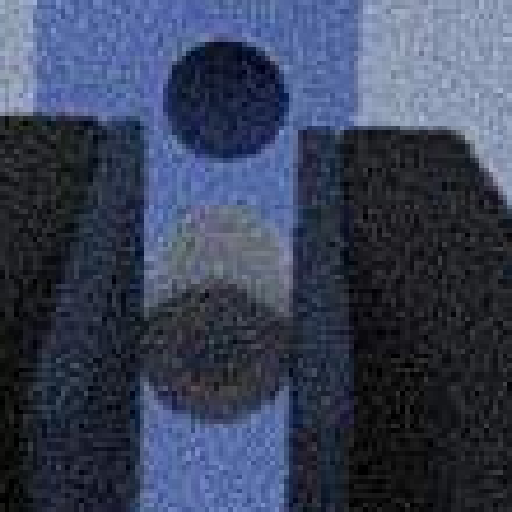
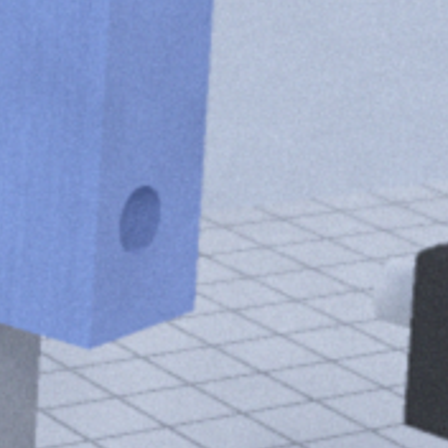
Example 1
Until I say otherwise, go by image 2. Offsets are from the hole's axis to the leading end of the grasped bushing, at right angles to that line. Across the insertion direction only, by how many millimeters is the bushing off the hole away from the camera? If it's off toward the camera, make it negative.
-1.1 mm
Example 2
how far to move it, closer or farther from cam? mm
farther, 1.1 mm
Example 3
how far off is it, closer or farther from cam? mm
closer, 1.1 mm
